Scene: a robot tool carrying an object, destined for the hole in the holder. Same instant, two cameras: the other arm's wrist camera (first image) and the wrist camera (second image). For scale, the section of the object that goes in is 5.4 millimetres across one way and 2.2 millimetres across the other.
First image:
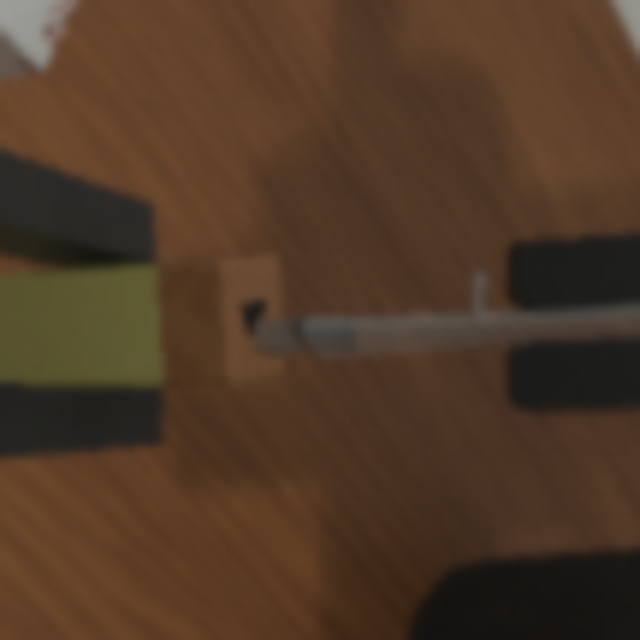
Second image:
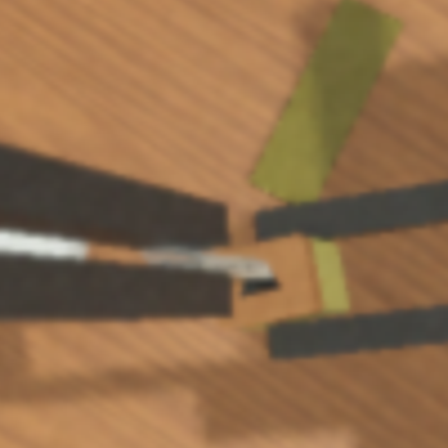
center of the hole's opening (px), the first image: [254, 318]
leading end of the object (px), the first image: [263, 340]
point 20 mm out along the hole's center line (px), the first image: [468, 306]
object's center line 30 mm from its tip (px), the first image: [595, 325]
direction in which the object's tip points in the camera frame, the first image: [-0.90, 0.02, 0.43]
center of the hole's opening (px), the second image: [259, 283]
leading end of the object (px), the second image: [255, 268]
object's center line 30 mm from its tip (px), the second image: [189, 260]
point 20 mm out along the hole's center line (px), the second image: [218, 279]
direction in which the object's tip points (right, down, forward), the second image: [0.32, -0.03, 0.95]
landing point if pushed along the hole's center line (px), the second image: [256, 268]
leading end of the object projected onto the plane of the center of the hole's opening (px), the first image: [255, 341]
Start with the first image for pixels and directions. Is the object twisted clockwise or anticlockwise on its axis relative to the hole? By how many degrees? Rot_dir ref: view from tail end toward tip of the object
Hard to tell from this view: probably between 34° clockwise and 5° clockwise. A closer look or another angle would help.
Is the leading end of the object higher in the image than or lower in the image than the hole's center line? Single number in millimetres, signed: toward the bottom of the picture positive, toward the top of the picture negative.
2.1
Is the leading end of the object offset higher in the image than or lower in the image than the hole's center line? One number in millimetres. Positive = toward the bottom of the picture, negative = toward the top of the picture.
2.1
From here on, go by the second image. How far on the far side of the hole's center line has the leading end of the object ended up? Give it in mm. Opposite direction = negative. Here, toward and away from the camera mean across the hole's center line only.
0.7
